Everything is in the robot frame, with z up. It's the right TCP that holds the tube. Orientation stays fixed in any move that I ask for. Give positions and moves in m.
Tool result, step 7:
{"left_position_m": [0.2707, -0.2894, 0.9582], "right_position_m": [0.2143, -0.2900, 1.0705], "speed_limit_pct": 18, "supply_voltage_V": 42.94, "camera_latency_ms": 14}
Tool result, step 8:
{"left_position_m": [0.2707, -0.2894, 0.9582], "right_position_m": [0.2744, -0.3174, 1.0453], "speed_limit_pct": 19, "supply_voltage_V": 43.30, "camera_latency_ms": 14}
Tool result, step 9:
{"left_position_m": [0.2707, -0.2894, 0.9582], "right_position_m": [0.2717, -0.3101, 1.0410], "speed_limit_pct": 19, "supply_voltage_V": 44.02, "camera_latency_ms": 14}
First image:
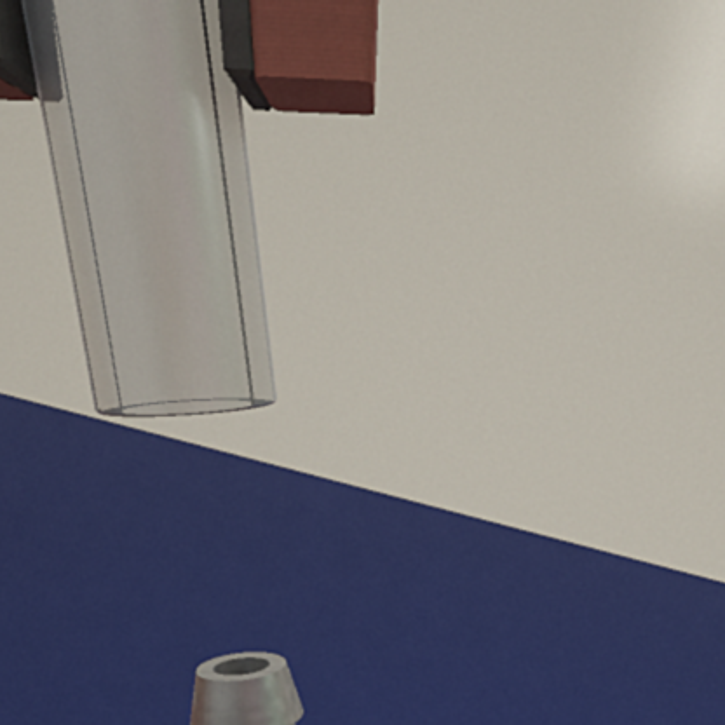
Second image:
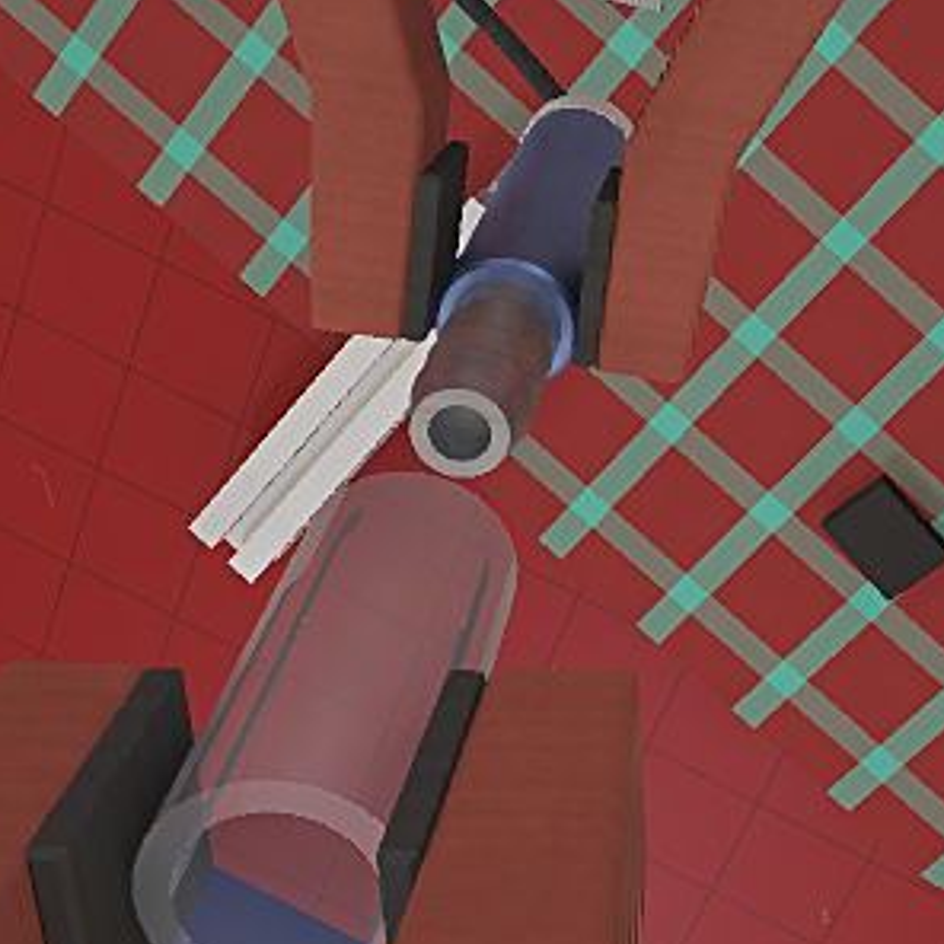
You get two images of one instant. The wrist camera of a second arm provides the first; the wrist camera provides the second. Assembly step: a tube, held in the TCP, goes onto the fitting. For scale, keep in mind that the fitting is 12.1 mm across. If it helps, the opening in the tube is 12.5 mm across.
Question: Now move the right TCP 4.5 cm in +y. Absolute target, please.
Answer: [0.2717, -0.2651, 1.0410]
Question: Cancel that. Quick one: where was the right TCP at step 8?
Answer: [0.2744, -0.3174, 1.0453]
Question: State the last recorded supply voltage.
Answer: 44.02 V
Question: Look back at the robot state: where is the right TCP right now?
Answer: [0.2717, -0.3101, 1.0410]
